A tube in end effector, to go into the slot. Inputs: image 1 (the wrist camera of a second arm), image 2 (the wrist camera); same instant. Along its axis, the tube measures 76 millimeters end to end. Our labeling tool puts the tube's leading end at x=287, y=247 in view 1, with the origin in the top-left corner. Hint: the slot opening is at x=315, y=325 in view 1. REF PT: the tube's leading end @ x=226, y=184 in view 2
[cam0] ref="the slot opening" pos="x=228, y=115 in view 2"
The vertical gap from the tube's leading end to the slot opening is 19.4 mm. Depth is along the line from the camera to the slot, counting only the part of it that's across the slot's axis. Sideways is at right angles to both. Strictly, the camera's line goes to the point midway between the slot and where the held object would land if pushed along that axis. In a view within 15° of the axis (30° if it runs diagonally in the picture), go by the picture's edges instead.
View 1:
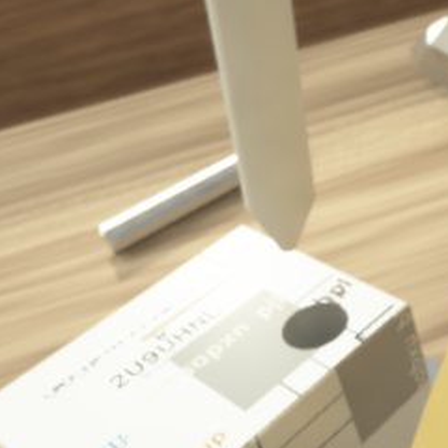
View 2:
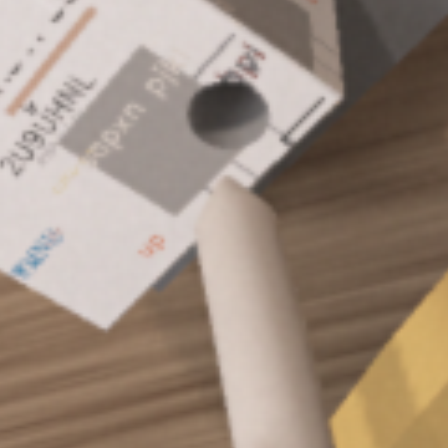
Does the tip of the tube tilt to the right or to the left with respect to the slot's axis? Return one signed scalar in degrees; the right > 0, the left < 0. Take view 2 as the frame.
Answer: -9
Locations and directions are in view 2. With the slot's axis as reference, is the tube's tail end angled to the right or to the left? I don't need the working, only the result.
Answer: right
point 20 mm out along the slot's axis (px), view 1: x=286, y=244
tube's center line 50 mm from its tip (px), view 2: x=280, y=429
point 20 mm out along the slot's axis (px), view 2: x=226, y=187
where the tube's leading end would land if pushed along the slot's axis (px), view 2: x=228, y=114
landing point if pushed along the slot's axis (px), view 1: x=315, y=324
